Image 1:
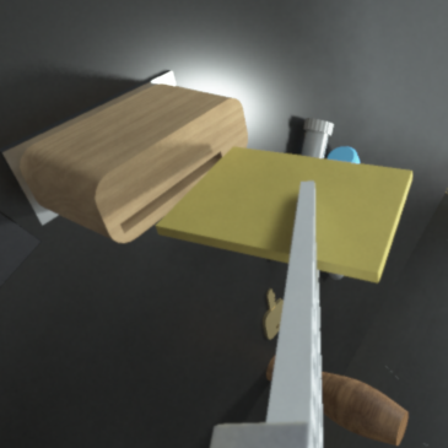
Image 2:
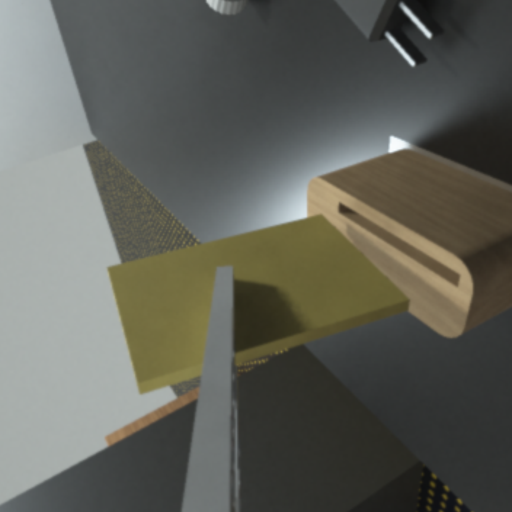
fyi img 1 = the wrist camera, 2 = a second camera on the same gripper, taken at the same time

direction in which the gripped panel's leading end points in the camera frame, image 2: [0.94, -0.25, 0.25]
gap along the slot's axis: 12 mm
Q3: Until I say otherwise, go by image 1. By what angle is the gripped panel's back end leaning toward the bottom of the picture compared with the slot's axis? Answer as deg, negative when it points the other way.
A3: -8
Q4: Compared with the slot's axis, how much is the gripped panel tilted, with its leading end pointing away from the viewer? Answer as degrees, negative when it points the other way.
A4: -7
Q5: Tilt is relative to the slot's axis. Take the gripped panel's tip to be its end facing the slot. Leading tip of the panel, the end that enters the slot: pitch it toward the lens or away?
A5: Away
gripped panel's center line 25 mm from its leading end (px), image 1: (252, 194)
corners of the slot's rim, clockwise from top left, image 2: (338, 201), (460, 274), (457, 287), (338, 212)
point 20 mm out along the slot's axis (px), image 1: (212, 200)
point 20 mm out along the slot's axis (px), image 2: (346, 258)
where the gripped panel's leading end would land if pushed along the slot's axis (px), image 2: (386, 245)
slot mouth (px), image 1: (177, 188)
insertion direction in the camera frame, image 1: [-0.87, -0.24, 0.44]
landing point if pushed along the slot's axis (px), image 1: (179, 178)
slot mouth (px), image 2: (391, 239)
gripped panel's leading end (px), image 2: (360, 256)
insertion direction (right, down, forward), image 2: [0.86, -0.33, 0.39]
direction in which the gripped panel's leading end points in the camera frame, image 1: [-0.94, -0.14, 0.31]
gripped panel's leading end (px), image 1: (199, 185)
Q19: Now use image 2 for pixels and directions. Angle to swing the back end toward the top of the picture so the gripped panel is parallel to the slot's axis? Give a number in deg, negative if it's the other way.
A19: -7
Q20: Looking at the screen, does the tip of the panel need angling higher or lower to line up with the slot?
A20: Higher
